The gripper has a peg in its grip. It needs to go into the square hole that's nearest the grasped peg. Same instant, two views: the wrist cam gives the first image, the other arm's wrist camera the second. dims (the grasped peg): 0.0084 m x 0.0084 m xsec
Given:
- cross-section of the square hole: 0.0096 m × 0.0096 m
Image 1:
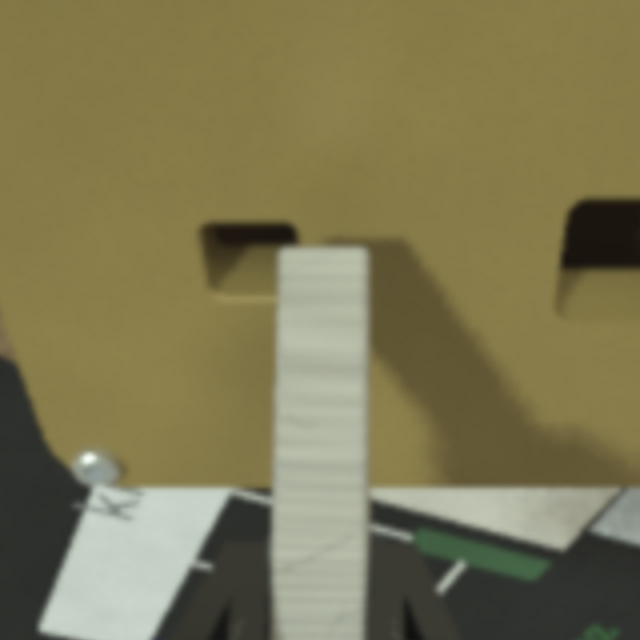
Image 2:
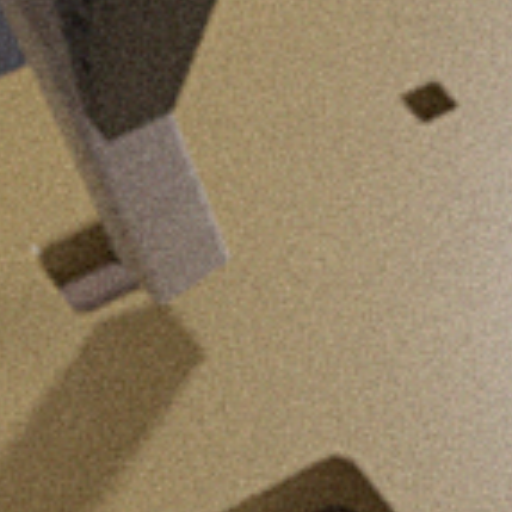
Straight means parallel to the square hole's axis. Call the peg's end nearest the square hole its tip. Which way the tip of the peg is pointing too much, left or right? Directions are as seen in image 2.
It points too much to the right.

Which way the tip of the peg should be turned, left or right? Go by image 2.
It should be turned to the left.

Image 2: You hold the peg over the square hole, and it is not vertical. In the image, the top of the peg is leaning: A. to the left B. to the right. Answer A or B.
A

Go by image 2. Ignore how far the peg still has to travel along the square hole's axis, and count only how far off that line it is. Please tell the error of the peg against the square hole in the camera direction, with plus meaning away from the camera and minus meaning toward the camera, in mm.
-5 mm

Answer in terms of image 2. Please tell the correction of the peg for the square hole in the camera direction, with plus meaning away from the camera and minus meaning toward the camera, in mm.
+5 mm

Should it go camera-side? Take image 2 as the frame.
No.

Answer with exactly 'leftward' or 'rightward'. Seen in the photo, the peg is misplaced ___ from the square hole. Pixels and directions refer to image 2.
rightward

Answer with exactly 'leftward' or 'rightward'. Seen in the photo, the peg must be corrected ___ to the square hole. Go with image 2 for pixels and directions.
leftward

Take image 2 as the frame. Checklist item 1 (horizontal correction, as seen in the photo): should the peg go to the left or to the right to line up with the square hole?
Left

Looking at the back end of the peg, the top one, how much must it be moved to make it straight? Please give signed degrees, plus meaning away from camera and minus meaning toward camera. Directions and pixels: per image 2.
+6°
